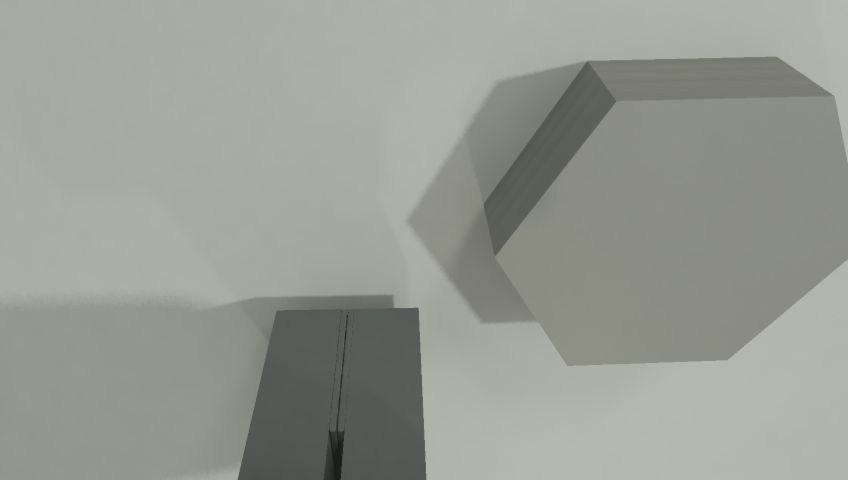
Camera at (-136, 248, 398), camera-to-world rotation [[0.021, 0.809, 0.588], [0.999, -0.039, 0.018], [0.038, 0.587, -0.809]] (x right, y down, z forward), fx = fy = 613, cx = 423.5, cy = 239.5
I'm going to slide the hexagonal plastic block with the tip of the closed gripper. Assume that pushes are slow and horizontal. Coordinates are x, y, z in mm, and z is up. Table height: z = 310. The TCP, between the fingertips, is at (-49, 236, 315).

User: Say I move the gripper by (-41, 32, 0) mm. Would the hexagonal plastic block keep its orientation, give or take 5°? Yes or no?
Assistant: No

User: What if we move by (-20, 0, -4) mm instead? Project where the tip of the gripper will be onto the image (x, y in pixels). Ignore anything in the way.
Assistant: (340, 260)

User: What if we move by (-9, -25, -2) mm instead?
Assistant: (212, 314)
